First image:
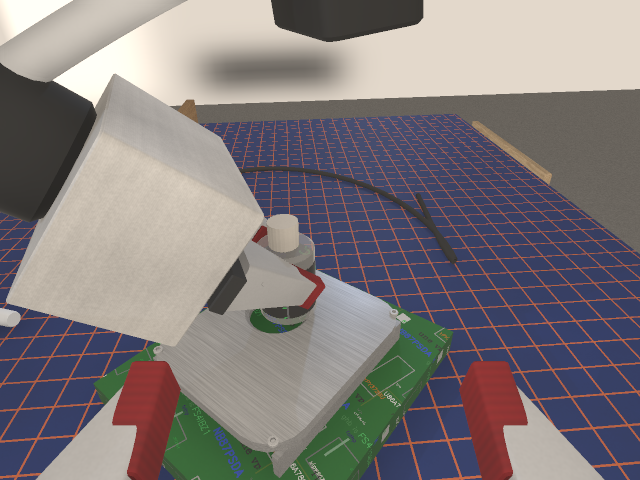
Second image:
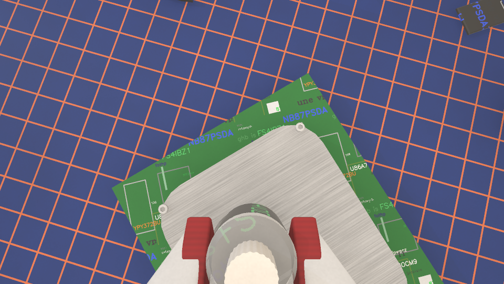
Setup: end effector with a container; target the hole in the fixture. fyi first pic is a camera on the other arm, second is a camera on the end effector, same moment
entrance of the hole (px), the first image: (277, 310)
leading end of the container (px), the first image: (288, 308)
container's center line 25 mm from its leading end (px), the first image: (285, 268)
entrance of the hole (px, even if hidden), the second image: (247, 246)
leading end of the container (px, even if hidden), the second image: (251, 234)
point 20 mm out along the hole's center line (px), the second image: (247, 261)
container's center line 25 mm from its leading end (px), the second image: (251, 250)
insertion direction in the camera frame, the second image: [0.00, 0.12, 0.99]
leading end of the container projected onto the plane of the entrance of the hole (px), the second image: (251, 234)
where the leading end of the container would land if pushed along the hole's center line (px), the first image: (288, 309)
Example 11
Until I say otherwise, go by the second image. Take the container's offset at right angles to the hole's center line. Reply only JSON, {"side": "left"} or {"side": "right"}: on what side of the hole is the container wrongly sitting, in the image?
{"side": "right"}
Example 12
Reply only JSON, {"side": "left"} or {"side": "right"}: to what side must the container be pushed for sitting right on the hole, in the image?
{"side": "left"}
